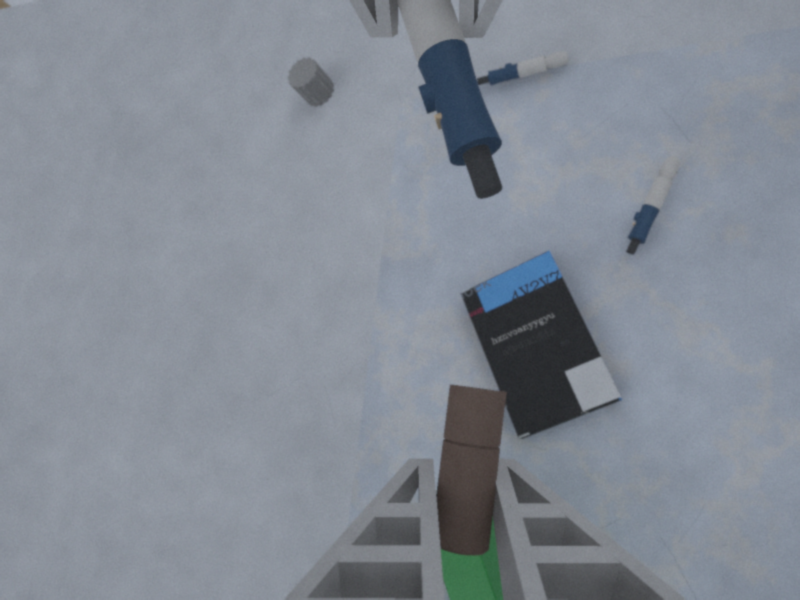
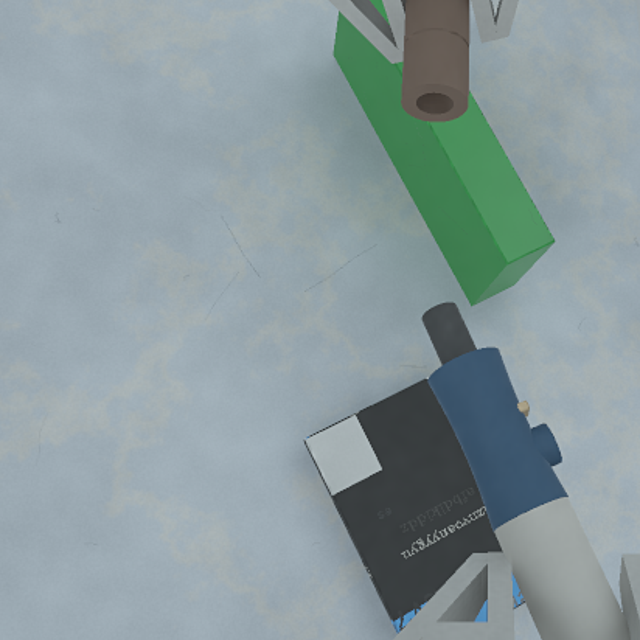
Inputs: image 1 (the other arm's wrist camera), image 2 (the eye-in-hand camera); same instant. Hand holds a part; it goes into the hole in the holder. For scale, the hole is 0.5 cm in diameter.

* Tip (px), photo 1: (489,192)
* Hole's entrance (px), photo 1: (477,388)
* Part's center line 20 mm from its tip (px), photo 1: (452,83)
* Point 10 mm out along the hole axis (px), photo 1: (485,325)
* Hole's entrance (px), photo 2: (434,103)
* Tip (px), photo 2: (438,311)
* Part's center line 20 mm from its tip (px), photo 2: (511,470)
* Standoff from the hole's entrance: 30.6 mm
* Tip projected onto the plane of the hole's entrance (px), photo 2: (444,86)
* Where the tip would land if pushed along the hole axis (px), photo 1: (466,386)
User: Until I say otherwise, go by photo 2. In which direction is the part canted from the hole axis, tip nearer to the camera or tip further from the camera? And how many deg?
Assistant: Further, 2°
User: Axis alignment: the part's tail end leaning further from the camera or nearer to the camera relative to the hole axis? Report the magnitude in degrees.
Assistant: Nearer, 2°
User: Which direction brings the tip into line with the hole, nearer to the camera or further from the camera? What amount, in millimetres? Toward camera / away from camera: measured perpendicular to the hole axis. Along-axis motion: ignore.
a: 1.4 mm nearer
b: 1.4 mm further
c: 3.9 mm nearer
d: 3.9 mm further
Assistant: d
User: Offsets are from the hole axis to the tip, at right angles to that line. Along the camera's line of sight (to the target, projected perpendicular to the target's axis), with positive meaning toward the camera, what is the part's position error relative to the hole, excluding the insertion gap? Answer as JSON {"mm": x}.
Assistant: {"mm": 3.9}
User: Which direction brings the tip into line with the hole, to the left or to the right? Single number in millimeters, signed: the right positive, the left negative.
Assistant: -1.2
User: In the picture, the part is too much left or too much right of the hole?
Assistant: Too much right
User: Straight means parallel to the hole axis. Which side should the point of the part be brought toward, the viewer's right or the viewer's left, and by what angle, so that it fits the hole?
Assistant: The viewer's right, 24°
